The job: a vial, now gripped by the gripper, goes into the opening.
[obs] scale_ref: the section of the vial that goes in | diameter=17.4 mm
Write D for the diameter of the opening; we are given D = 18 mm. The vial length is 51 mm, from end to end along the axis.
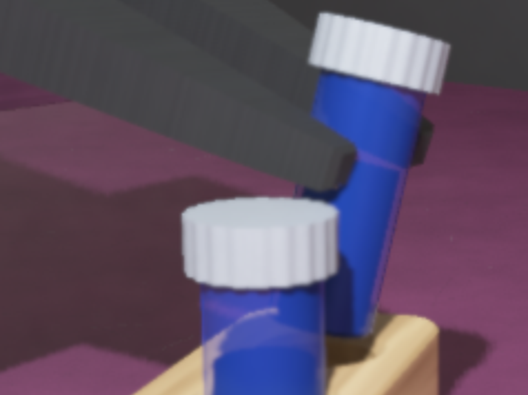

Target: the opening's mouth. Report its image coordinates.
[321, 348]
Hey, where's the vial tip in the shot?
[319, 326]
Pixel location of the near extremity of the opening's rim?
[321, 364]
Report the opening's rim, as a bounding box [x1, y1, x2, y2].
[265, 332, 375, 364]
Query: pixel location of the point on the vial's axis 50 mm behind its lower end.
[385, 34]
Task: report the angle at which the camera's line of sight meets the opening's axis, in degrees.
72.7 degrees
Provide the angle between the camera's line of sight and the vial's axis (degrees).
80.3 degrees
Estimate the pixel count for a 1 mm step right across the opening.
6.2
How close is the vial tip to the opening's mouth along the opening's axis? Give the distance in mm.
3.5 mm
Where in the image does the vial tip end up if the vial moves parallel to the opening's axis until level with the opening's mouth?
[319, 346]
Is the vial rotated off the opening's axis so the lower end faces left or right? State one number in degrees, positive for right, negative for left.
-13.0
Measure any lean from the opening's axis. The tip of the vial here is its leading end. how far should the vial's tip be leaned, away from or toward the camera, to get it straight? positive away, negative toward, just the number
+6.5°
